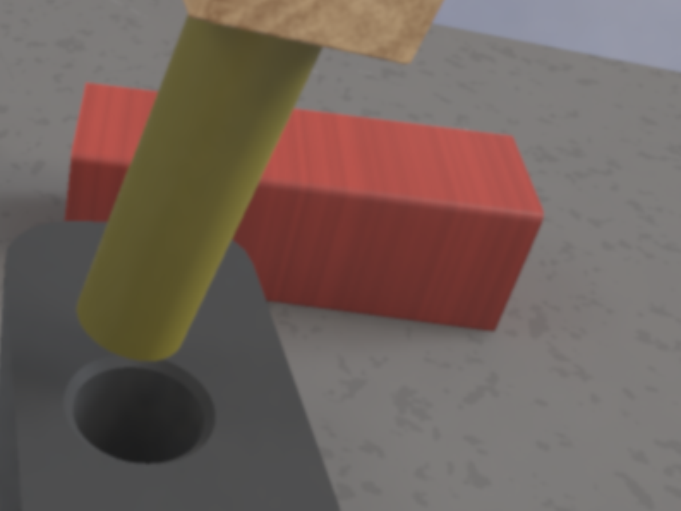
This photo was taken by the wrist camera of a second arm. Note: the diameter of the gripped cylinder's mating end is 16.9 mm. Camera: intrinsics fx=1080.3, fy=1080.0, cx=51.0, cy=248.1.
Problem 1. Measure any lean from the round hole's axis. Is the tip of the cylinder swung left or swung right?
It's swung left.
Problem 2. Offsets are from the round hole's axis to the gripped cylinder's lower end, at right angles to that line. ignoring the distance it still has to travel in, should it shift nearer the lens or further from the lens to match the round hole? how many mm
nearer the lens, 5.4 mm
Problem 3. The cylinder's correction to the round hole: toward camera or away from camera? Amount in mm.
Toward camera, 5.4 mm.
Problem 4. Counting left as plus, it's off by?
3.5 mm
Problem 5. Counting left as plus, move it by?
-3.5 mm
